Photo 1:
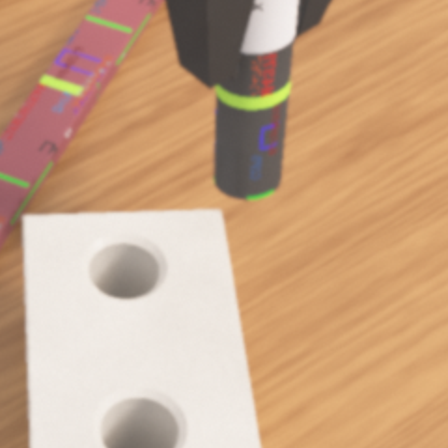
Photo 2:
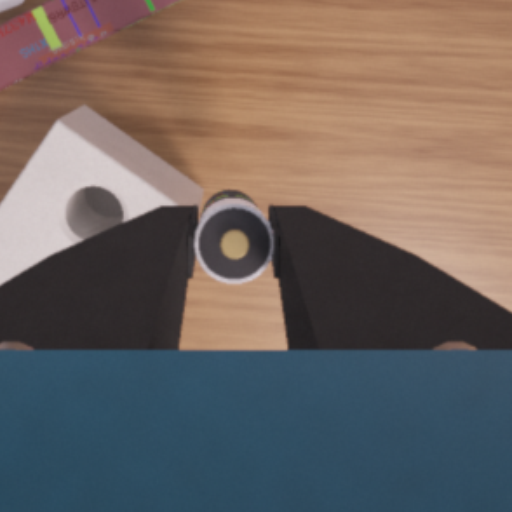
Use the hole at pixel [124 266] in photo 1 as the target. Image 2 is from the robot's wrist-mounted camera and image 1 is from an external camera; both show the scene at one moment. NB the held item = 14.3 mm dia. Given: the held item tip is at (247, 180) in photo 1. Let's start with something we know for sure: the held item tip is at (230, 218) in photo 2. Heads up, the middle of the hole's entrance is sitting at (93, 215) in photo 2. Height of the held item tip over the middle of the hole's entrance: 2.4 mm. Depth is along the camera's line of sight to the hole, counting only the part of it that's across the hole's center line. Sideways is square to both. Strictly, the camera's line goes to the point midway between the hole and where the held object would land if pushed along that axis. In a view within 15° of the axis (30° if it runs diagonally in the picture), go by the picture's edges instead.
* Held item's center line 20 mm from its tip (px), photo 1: (251, 98)
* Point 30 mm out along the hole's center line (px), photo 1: (134, 160)
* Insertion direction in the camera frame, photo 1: [0.01, 0.52, 0.85]
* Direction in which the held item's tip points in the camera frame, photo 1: [0.10, 0.64, 0.76]
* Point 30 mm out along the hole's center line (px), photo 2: (65, 253)
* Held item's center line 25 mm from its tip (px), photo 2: (232, 228)
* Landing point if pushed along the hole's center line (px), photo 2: (230, 215)
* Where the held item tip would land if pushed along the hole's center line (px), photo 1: (245, 187)

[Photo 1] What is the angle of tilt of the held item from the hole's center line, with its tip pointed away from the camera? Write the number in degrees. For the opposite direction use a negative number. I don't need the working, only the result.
-8

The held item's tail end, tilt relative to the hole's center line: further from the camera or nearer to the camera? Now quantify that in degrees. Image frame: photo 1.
8° further

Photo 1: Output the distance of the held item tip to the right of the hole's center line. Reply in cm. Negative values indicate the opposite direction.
2.2

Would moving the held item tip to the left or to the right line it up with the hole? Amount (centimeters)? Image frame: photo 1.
2.2 cm left

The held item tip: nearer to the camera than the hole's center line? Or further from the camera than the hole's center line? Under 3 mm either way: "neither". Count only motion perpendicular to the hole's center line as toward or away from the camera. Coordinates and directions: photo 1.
Further

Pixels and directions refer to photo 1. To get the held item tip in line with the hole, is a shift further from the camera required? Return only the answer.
No

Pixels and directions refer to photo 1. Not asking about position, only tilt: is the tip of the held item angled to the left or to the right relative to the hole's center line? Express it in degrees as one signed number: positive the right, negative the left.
7
